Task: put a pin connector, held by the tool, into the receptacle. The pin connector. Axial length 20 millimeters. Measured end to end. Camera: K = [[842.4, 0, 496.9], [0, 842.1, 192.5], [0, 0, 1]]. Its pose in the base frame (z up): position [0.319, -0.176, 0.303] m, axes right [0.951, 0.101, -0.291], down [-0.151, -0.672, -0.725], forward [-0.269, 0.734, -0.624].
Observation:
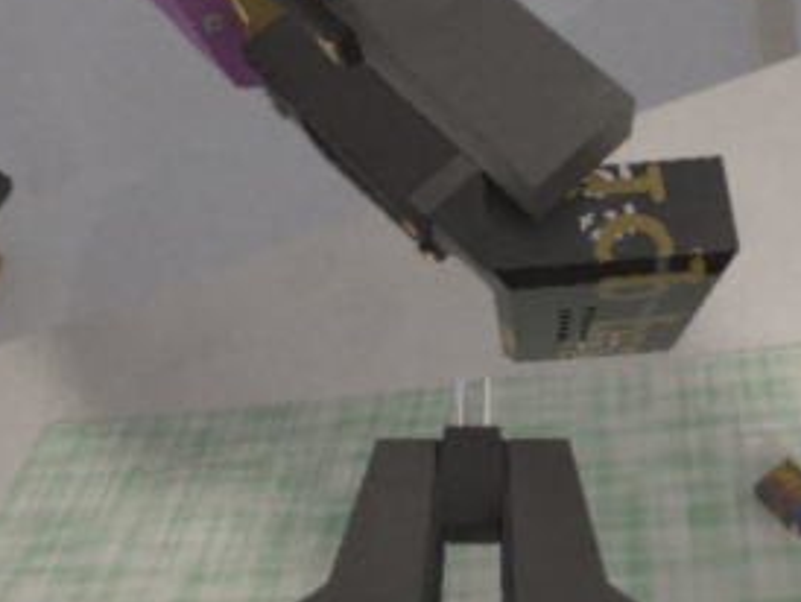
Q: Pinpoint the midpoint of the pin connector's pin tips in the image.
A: (473, 395)

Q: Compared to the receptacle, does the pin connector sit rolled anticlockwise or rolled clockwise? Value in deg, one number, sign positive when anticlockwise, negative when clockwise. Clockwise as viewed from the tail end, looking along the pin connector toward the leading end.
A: -3.1

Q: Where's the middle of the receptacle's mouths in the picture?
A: (575, 325)

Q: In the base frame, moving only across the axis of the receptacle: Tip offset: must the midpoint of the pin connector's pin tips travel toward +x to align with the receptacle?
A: Yes

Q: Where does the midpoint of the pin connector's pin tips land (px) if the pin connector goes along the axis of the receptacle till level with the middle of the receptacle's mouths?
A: (470, 337)

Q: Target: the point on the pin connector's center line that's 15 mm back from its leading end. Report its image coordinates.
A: (472, 499)

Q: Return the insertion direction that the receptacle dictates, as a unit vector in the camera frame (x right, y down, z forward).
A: [-0.07, -0.92, 0.39]

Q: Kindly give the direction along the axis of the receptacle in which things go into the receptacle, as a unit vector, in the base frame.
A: [-0.03, 0.90, 0.44]

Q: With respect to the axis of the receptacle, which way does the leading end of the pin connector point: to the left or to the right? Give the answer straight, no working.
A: Right

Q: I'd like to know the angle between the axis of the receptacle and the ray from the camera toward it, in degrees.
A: 76.1 degrees

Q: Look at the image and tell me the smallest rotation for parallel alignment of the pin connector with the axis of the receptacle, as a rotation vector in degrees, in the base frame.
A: [7, -1, 2]

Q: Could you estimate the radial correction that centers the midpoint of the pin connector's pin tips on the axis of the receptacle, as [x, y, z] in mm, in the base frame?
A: [16.4, 1.5, -1.8]

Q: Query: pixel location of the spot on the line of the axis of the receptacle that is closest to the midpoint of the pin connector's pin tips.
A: (581, 384)

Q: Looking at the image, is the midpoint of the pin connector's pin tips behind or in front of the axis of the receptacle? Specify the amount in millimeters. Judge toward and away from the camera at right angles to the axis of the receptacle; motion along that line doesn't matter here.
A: Behind, 2 mm

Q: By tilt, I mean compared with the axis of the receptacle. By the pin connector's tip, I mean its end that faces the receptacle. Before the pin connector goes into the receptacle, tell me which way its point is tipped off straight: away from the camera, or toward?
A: Away

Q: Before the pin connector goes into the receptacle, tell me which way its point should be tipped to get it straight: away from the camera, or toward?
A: Toward

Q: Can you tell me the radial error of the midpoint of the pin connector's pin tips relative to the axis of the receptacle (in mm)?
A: 17 mm
